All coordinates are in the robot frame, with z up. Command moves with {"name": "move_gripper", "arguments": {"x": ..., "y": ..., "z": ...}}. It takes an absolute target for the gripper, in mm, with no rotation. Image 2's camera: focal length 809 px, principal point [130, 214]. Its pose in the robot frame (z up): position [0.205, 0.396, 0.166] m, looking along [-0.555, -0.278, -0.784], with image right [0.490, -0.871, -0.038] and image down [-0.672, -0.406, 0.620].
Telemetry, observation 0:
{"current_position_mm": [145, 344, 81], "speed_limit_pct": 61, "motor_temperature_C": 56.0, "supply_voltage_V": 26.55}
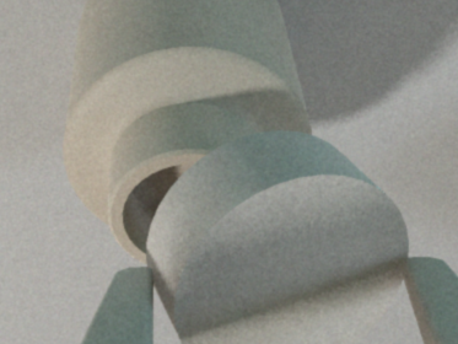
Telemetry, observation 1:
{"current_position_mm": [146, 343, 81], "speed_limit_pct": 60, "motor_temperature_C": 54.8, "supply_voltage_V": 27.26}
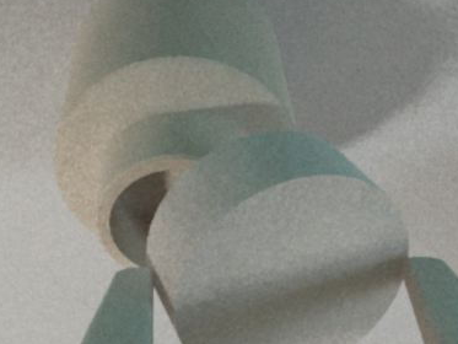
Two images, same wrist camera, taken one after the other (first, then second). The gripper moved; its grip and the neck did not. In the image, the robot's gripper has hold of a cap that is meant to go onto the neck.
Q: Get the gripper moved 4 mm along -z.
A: {"name": "move_gripper", "arguments": {"x": 146, "y": 343, "z": 77}}
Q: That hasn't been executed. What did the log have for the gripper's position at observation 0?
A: [145, 344, 81]
